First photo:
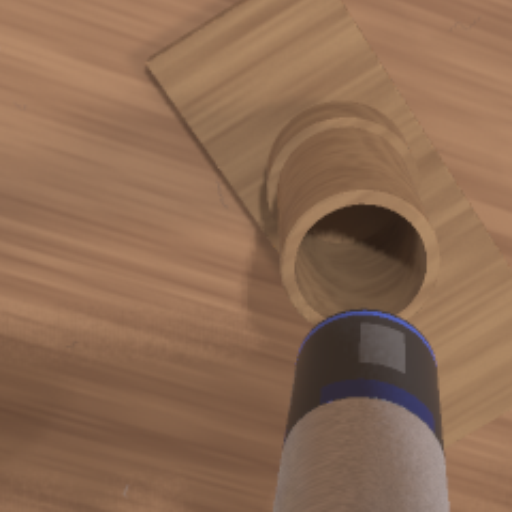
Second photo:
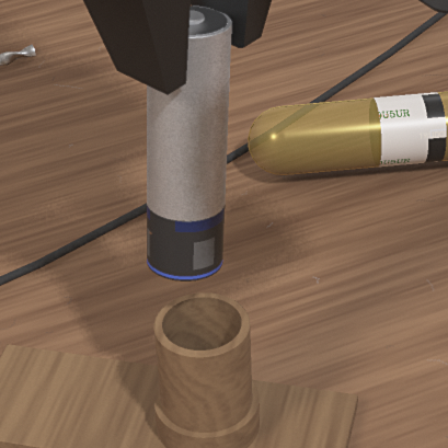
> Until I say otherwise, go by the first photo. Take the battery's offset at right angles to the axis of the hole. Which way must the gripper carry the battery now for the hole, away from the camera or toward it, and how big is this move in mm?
Toward the camera, 7 mm.

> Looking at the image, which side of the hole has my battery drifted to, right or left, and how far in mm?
Left, 2 mm

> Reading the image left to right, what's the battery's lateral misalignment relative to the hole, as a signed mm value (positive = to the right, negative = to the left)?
-2 mm

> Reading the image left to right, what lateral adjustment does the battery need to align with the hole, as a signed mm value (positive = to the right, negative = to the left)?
+2 mm

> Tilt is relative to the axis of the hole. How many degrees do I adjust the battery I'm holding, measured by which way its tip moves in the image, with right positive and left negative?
-8°

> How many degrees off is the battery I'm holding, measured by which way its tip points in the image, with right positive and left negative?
8°

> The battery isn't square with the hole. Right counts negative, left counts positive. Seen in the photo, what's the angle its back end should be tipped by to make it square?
-8°
